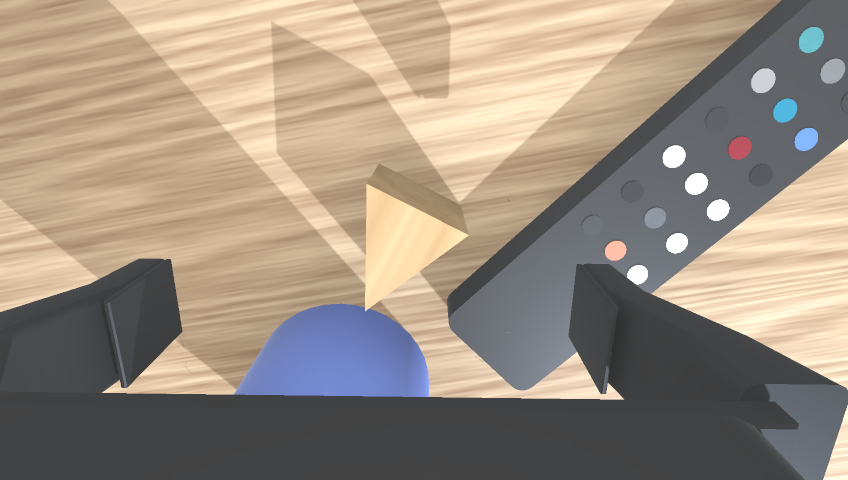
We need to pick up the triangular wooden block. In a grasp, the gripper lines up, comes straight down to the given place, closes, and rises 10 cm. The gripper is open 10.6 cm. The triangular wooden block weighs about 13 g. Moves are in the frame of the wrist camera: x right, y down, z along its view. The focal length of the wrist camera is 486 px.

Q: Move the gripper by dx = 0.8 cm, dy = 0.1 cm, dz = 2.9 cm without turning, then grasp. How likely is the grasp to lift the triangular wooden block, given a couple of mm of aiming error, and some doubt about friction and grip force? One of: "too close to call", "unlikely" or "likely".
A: likely

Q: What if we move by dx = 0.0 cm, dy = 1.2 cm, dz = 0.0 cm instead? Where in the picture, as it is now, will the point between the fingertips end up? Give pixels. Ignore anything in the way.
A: (374, 343)

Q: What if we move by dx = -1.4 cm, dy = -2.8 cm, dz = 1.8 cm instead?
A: (335, 200)

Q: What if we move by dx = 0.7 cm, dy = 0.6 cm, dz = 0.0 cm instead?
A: (401, 320)

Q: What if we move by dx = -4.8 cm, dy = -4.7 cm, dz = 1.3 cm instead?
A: (217, 133)
